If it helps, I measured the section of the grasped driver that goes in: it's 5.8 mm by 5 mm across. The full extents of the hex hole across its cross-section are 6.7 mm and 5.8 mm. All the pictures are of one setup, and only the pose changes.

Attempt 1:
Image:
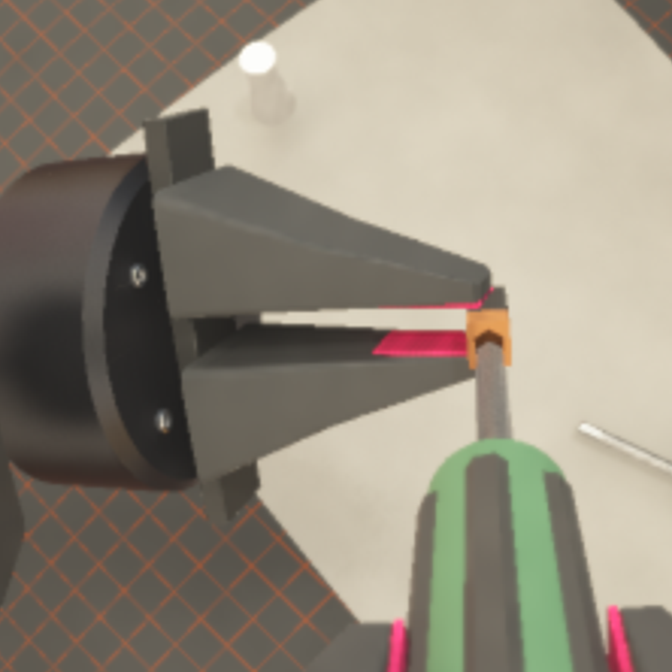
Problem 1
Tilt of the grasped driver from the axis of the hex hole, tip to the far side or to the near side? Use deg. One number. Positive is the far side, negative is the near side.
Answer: 0.0
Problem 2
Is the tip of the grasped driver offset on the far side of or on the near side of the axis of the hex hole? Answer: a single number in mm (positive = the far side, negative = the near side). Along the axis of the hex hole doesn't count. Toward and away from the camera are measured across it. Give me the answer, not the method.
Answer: 0.0
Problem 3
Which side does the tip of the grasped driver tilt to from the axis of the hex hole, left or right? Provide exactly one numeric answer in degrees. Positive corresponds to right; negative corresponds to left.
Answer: 0.0
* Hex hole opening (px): (489, 345)
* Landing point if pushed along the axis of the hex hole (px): (489, 345)
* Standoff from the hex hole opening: 6.3 mm

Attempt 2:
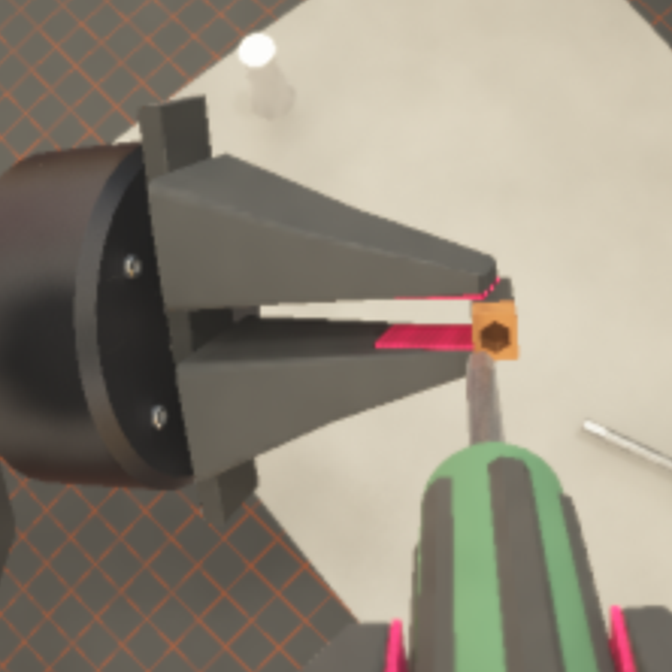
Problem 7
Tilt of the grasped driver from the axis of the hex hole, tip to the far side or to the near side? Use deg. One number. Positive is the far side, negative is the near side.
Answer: +1.0
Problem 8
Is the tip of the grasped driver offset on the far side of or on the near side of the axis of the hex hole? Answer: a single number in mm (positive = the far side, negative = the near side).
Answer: +5.1
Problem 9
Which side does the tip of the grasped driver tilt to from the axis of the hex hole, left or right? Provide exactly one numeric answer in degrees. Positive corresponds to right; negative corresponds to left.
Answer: -1.1
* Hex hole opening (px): (495, 337)
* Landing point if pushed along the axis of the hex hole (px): (480, 363)
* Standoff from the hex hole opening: 0.2 mm
